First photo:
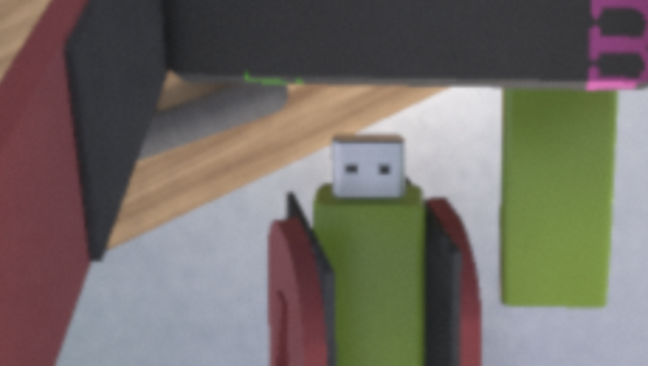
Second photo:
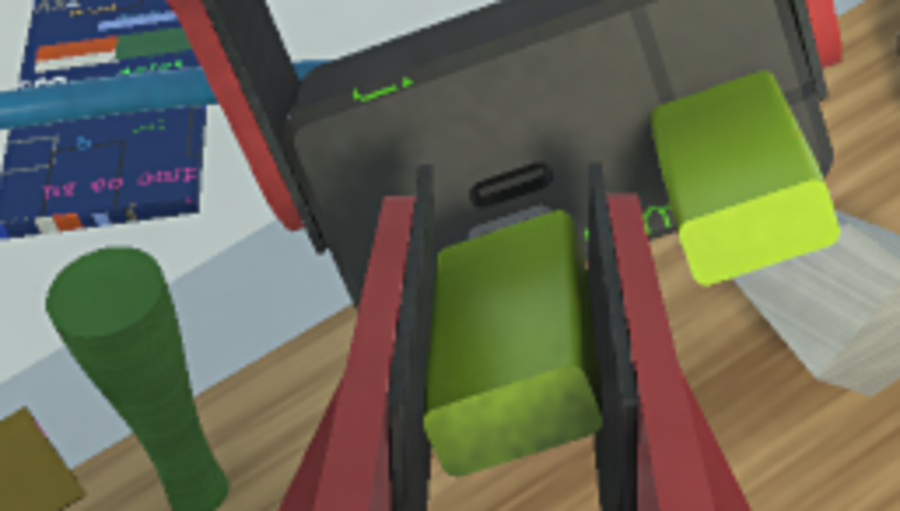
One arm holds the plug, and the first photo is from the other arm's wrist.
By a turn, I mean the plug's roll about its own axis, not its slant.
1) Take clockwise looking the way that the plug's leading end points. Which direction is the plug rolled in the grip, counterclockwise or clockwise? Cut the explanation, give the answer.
counterclockwise
